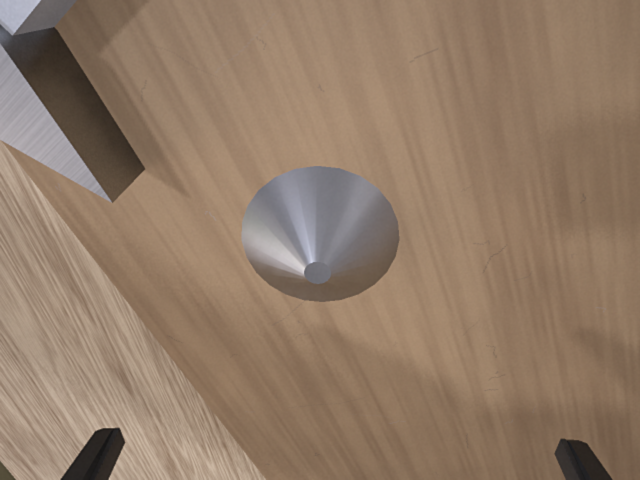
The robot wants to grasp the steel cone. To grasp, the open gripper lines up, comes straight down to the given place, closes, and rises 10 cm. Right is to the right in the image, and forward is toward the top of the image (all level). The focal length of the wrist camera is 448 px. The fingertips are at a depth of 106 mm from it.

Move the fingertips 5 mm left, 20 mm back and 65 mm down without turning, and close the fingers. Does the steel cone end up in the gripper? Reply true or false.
false

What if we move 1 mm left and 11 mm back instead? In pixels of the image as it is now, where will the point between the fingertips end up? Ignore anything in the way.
[332, 466]
